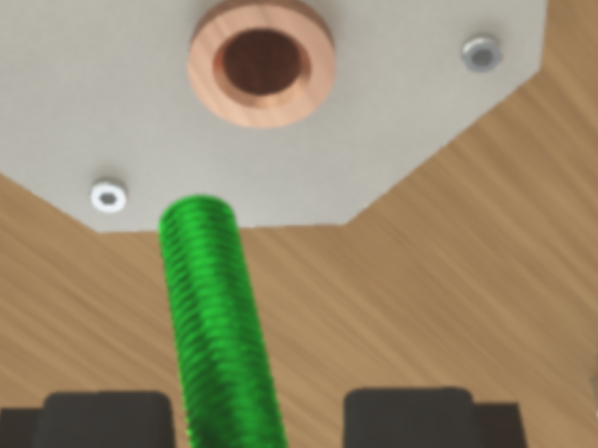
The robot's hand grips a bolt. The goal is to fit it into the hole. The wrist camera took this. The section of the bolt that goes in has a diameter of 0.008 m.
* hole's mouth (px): [261, 69]
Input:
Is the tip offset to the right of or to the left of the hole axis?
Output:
left
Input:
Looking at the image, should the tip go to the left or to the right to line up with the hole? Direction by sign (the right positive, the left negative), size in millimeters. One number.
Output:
5.9
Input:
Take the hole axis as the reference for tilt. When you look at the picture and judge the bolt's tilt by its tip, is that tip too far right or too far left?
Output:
The tip is too far left.
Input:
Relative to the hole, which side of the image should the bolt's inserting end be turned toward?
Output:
Right
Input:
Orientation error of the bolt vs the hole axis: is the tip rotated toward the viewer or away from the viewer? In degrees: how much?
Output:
1° away
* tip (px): [196, 222]
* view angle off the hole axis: 35°
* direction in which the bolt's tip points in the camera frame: [-0.17, -0.65, 0.74]
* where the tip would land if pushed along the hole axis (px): [209, 72]
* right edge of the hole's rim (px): [302, 71]
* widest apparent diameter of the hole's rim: 81 px
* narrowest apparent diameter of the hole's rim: 66 px
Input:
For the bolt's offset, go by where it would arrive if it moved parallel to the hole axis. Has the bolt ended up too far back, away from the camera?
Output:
Yes
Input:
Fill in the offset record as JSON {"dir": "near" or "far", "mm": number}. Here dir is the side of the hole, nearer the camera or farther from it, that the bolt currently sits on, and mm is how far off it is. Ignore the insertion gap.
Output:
{"dir": "far", "mm": 0.9}
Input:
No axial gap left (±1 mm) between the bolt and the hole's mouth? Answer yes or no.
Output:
no
